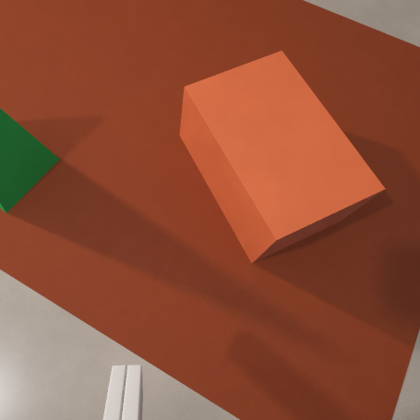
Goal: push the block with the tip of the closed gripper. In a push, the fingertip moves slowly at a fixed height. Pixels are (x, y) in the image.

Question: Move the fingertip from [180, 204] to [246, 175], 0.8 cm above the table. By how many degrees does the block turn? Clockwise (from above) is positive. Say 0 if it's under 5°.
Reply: 0
